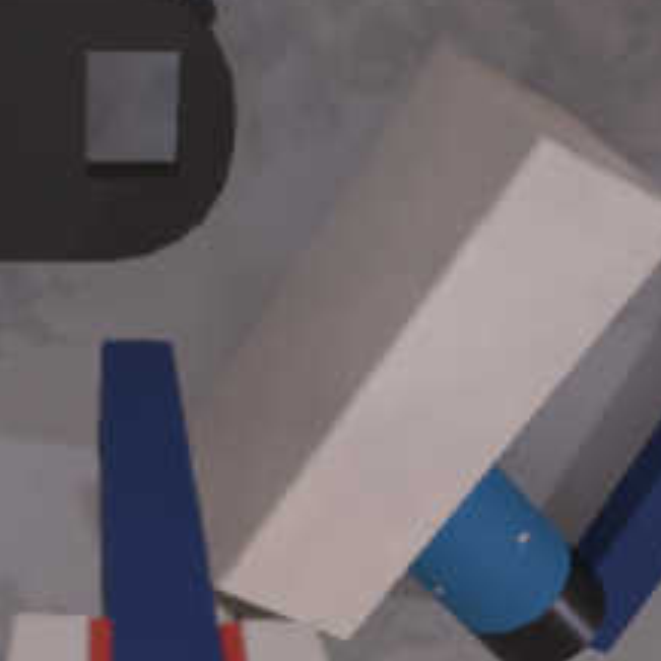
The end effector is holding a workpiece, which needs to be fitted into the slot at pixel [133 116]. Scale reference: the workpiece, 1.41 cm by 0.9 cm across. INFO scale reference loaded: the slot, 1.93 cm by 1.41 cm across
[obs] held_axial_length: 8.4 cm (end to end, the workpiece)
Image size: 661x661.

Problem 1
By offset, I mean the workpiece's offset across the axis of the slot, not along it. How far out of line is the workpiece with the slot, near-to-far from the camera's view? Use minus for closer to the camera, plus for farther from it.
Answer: +24.0 mm
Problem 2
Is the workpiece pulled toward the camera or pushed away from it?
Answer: pushed
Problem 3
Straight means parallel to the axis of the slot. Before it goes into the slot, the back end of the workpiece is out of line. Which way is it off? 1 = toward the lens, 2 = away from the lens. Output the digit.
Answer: 1
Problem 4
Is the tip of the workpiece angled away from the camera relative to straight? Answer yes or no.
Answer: yes
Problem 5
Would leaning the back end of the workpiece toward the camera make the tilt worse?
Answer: Yes
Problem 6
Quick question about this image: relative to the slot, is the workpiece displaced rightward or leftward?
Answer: It's displaced leftward.
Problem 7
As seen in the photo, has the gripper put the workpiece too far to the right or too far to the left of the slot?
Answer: It has put it too far to the left.
